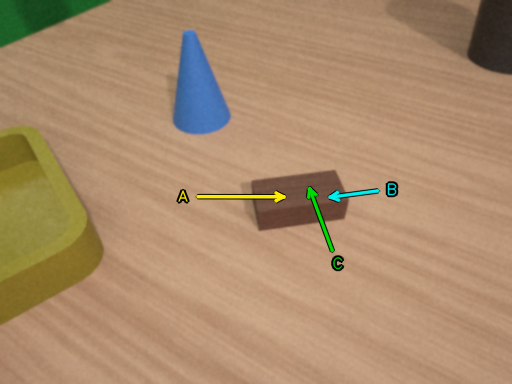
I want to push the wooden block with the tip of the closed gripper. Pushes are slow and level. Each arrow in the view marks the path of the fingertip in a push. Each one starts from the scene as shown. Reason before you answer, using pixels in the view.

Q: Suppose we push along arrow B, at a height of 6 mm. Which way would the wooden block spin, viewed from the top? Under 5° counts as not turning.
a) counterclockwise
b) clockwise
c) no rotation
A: Center of mass: [298, 199]
Path: [377, 190] to [330, 197]
The line of the push goes through the center of mass.
That leaves almost no lever to turn it.
Answer: c

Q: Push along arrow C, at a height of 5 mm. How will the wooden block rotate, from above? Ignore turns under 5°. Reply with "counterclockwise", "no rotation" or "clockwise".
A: Center of mass: [298, 199]
Path: [332, 250] to [309, 188]
Looking along the push, its line passes 9 mm right of the center of mass.
Pushing on the right turns it counterclockwise.
Answer: counterclockwise
